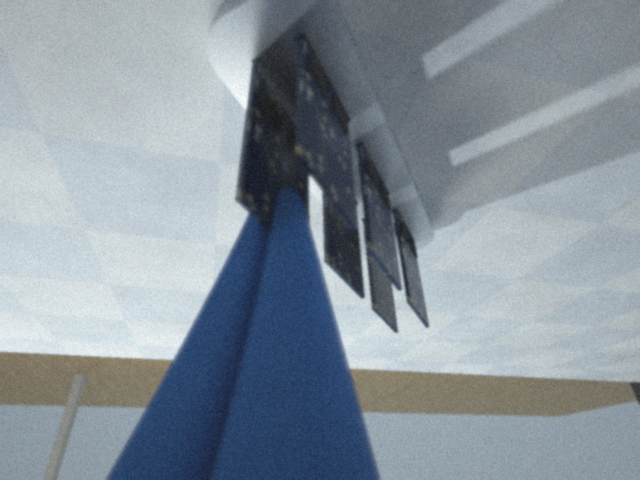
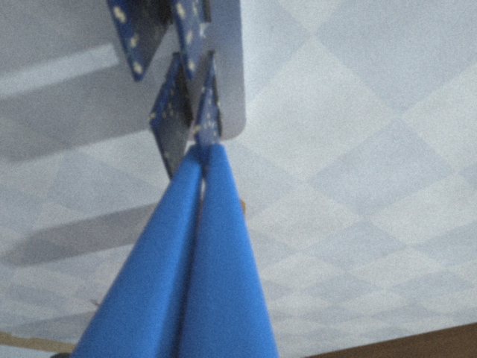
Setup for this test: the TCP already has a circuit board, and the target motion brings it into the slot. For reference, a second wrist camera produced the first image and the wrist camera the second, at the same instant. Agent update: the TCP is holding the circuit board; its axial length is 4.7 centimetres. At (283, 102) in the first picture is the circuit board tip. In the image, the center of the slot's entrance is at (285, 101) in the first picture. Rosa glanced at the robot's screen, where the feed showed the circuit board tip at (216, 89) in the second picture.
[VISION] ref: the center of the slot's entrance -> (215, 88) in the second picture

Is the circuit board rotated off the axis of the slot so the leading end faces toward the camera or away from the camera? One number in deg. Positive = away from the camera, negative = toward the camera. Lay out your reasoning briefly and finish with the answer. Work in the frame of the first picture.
If it were straight, the circuit board would be seen about 37° from end-on
It's seen about 37° from end-on
Its tail end leans 37 - 37 = 0°
Final answer: 0
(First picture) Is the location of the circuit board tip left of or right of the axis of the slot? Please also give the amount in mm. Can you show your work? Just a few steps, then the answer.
Leading end at (283, 102), slot at (285, 101)
Gap along the axis ≈ 0.2 mm
Pushed straight in, it lands at (283, 101)
Its miss has a component of 1.8 px left
Scale that way ≈ 3.43 px/mm
Offset = 1.8 / 3.43 = 0.5 mm
Final answer: left, 0.5 mm
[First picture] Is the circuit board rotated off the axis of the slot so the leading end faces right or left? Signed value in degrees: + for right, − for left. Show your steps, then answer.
Leading end at (283, 102)
30 mm back along its center line: (279, 179)
If it were straight, that would be at (279, 179)
The difference has a component of 0.4 px right
At about 4.02 px/mm, that's 0.4 / 4.02 = 0.1 mm
Its tail end leans asin(0.1 / 30) = 0° that way
Final answer: 0
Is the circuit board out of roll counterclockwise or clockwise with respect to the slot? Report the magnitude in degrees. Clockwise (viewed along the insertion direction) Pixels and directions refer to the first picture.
0°
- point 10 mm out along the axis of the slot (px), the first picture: (284, 125)
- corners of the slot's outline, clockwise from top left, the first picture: (250, 60), (260, 55), (313, 136), (305, 139)
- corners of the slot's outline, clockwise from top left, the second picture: (206, 50), (214, 50), (223, 119), (216, 119)
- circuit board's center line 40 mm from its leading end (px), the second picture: (206, 155)
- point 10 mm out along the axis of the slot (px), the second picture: (213, 101)
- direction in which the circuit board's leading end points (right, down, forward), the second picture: [0.03, -0.74, 0.67]
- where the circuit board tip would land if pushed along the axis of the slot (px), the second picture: (216, 88)
